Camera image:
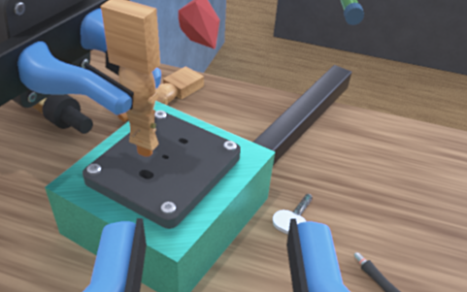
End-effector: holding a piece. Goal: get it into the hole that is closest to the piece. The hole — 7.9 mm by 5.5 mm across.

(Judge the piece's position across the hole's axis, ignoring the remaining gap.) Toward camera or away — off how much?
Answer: 1 mm away from the camera.
